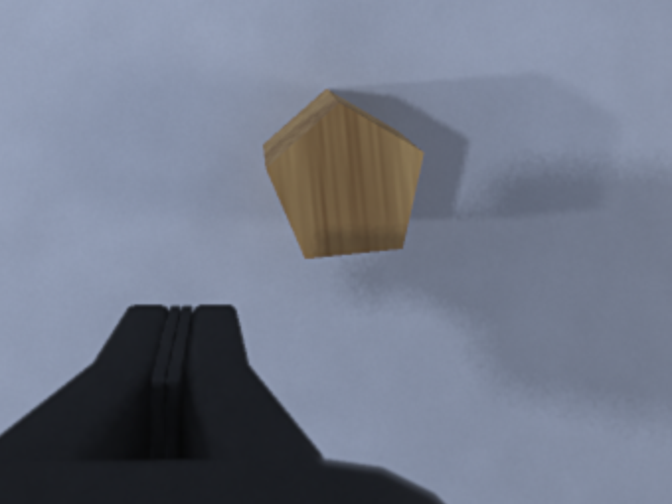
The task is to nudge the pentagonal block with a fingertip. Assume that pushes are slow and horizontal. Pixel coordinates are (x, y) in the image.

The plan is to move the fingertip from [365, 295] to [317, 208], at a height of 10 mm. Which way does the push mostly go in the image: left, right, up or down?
up

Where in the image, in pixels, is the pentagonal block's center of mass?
[339, 172]

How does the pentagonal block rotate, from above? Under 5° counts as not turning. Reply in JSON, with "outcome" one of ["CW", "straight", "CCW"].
{"outcome": "CW"}
